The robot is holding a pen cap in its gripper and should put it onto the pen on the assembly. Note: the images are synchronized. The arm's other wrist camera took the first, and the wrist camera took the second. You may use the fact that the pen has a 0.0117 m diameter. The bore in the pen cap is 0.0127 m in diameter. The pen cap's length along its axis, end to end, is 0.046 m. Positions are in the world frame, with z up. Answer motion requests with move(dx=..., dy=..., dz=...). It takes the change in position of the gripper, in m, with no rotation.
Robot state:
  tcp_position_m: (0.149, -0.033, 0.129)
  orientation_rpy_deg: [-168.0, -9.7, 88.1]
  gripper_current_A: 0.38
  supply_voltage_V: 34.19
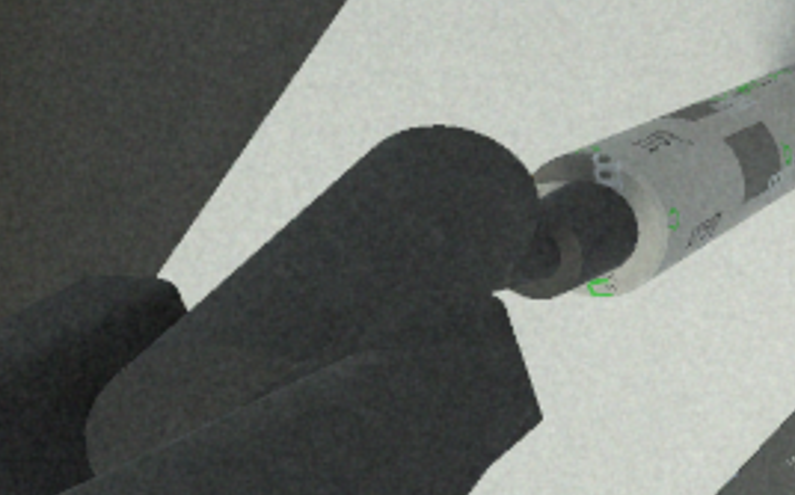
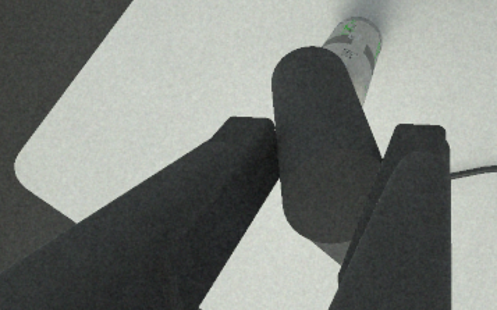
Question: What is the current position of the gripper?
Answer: (0.149, -0.033, 0.129)

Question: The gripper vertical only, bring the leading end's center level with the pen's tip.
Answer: move(dx=0.000, dy=0.000, dz=-0.005)
